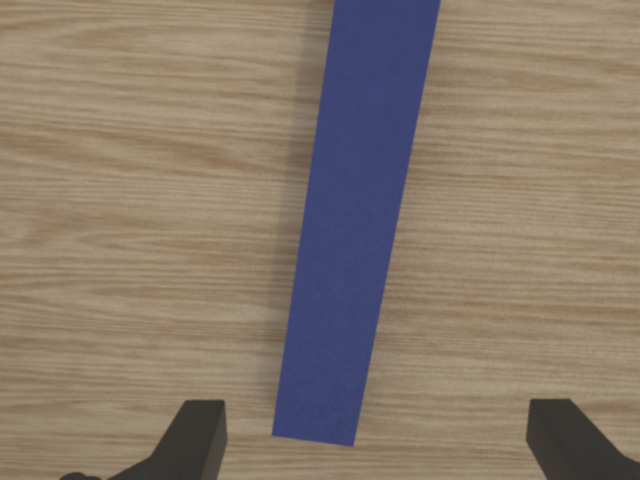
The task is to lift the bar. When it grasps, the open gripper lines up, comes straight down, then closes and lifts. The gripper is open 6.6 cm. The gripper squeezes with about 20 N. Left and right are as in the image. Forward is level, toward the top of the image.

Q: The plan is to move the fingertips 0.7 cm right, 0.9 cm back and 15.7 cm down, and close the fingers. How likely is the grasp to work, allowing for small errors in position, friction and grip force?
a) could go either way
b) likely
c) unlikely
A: a

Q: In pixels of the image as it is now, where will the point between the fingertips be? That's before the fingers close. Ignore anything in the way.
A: (363, 249)

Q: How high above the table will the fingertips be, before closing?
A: 1.4 cm

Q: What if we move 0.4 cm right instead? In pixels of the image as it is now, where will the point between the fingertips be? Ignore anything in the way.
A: (395, 421)

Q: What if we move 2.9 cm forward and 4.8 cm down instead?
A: (365, 234)
